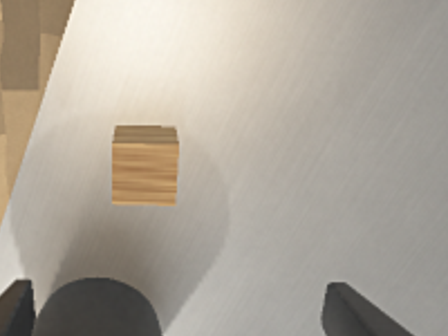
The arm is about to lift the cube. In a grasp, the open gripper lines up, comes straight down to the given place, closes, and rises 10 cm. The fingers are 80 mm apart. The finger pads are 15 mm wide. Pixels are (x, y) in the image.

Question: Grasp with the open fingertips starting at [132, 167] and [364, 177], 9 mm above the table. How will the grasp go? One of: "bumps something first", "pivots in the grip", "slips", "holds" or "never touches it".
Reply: bumps something first
